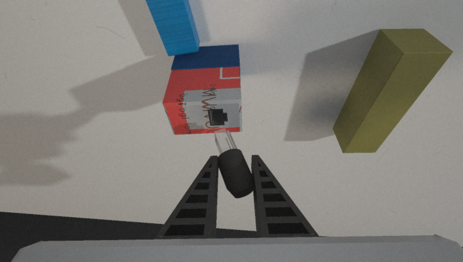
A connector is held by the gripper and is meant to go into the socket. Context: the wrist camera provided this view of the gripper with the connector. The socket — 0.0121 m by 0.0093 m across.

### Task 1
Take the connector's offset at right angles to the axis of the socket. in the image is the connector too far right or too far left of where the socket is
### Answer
too far right
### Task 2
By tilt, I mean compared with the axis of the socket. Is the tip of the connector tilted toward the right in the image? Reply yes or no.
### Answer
no
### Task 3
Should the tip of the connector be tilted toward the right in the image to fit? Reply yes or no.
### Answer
yes
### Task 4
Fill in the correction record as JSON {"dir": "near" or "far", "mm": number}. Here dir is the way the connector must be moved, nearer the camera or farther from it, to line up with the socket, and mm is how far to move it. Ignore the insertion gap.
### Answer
{"dir": "near", "mm": 2.6}
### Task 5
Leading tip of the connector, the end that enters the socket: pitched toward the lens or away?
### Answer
Toward the lens
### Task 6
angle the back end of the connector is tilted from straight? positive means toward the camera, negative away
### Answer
-6°
